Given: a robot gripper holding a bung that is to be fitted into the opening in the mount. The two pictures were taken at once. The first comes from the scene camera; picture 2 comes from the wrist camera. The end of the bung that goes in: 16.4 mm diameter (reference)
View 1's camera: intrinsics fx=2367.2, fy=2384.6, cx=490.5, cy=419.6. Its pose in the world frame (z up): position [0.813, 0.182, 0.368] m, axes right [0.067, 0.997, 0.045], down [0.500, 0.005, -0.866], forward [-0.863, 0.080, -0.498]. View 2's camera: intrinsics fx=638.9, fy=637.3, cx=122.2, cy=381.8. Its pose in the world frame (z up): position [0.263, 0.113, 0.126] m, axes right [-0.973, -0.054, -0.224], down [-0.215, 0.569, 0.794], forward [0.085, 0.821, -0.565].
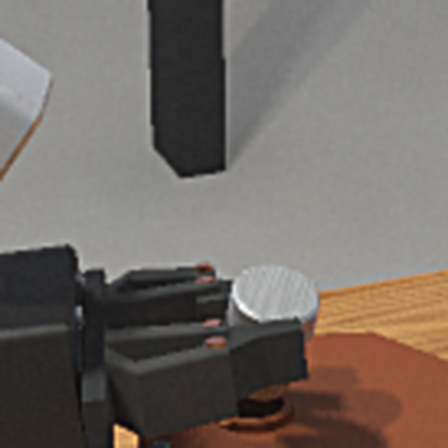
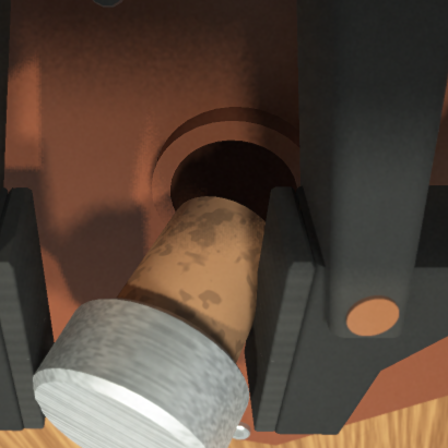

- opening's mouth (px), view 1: (252,402)
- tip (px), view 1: (259,380)
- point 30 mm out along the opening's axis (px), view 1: (251,301)
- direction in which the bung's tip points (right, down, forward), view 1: [-0.22, 0.71, 0.67]
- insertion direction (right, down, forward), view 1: [-0.04, 0.87, 0.50]
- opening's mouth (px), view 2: (232,196)
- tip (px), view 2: (225,241)
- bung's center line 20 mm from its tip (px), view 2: (158,361)
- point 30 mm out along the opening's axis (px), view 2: (196,371)
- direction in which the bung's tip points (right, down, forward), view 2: [0.45, -0.80, 0.39]
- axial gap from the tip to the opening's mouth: 6.8 mm
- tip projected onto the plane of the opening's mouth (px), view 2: (231,208)
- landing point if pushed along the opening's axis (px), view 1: (259,402)

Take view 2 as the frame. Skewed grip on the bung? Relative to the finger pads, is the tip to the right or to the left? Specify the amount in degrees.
25 deg right

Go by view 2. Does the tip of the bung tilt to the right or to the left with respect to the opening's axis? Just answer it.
right

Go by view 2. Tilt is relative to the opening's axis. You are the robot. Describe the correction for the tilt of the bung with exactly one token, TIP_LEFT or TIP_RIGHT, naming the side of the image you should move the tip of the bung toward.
TIP_LEFT

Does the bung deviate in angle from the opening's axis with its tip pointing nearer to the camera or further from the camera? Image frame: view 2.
nearer

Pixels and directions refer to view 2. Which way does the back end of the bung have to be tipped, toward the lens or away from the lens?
Toward the lens

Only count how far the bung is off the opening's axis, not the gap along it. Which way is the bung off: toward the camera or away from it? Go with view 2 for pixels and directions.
Away from the camera, 1.9 mm.

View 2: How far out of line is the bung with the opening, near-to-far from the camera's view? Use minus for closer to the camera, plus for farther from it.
+1.9 mm
